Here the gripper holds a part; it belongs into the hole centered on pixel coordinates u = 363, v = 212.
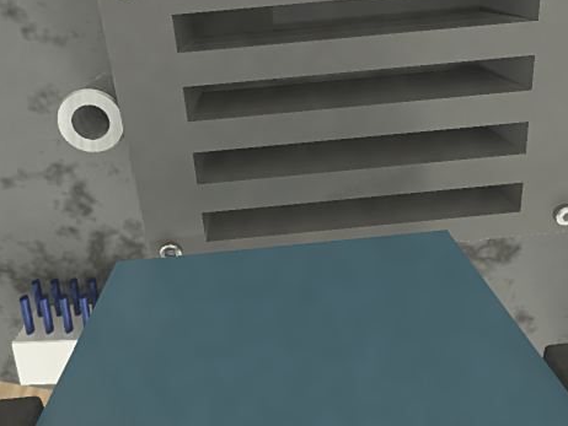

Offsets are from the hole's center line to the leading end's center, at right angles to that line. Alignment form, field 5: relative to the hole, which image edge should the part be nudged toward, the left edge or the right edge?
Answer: Right edge

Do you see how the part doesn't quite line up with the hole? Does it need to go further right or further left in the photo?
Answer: It needs to go further right.

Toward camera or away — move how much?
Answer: 2 mm toward the camera.

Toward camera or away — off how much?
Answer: 2 mm away from the camera.

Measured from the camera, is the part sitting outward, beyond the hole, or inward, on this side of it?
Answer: Outward
